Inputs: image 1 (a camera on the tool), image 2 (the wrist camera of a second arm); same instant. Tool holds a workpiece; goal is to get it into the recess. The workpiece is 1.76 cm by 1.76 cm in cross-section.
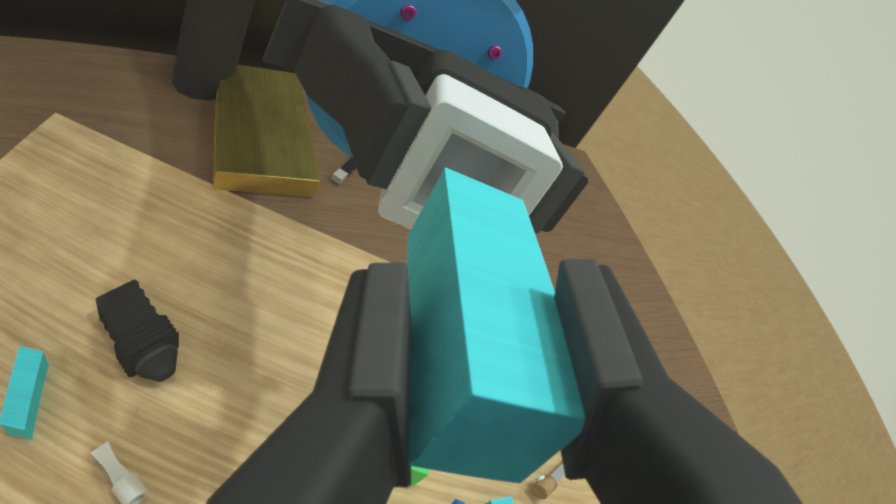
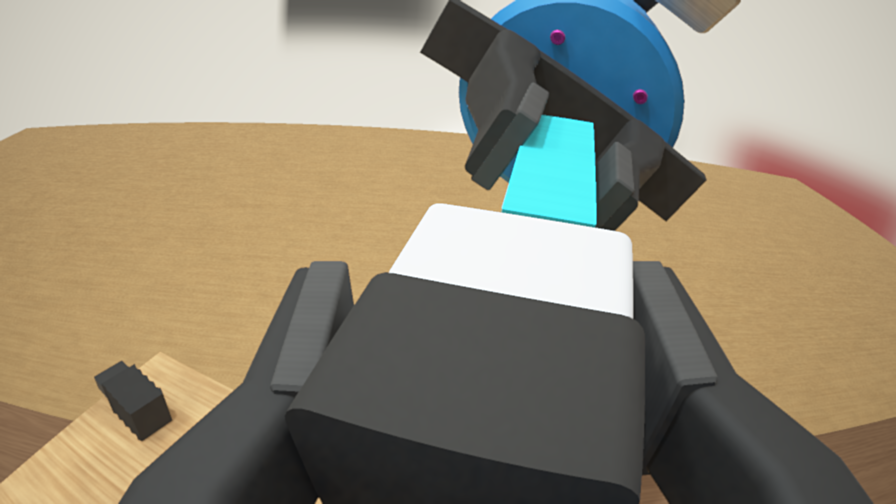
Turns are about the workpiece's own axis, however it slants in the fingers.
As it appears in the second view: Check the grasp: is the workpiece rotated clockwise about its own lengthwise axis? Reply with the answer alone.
No

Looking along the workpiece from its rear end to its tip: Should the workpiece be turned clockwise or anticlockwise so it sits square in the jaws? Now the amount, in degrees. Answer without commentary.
Anticlockwise, 27°

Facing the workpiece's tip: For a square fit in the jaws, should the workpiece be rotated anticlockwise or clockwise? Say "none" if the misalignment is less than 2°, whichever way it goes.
Clockwise

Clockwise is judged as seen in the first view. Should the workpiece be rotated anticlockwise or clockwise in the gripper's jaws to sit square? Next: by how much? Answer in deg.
Anticlockwise, 27°

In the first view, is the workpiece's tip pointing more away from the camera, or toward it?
Away
